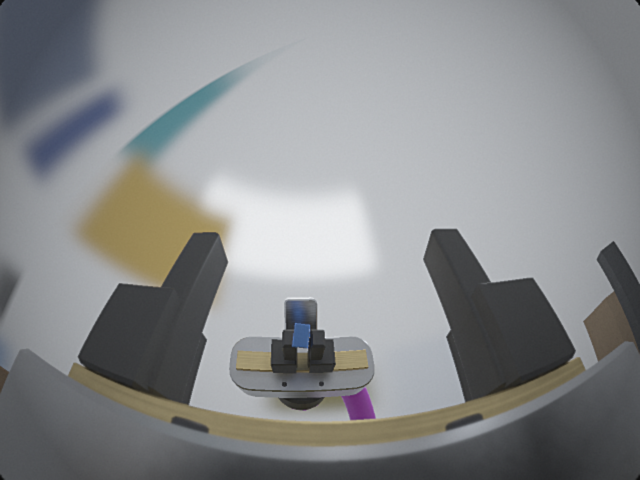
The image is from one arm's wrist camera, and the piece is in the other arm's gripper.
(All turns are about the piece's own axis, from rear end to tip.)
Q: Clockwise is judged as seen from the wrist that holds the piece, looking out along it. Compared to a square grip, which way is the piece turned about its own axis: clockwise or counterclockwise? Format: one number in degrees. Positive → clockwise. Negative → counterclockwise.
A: -7.6
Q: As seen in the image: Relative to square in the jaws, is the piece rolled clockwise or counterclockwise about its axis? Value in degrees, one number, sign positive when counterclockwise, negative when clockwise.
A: -7.6
